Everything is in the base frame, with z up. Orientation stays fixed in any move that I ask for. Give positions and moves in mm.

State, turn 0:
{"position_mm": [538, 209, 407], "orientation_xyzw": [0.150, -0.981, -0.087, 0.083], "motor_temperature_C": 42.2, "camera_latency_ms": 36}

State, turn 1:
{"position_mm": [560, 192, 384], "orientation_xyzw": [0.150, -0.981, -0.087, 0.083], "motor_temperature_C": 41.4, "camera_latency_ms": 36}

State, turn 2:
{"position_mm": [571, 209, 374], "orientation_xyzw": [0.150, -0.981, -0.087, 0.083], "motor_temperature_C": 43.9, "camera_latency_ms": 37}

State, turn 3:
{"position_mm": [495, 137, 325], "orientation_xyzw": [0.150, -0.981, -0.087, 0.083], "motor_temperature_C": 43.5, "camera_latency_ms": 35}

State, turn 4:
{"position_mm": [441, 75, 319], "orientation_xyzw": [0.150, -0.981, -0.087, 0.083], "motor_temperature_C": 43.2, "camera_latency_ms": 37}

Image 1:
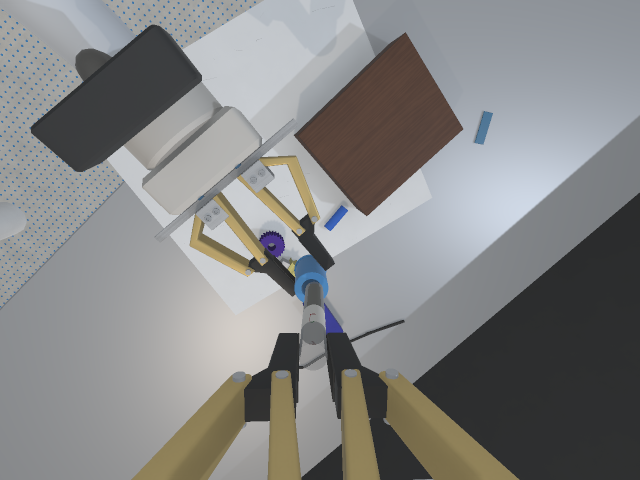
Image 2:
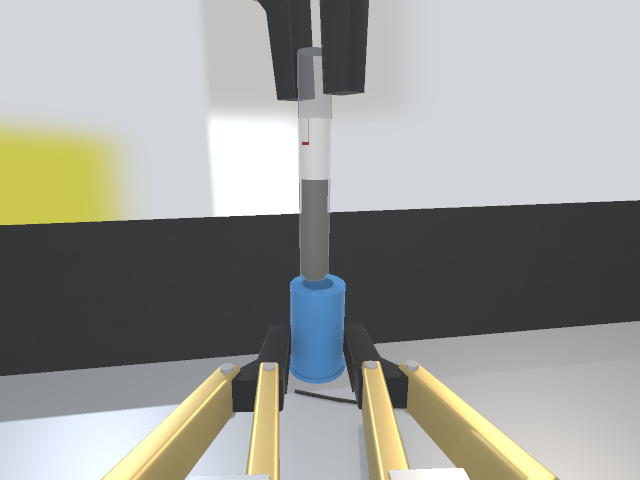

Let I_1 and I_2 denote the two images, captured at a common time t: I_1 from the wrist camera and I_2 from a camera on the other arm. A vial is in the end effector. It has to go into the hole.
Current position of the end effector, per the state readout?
[441, 75, 319]
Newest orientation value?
[0.150, -0.981, -0.087, 0.083]
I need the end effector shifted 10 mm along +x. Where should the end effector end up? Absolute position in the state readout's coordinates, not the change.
[451, 75, 319]
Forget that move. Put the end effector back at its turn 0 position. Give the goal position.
[538, 209, 407]
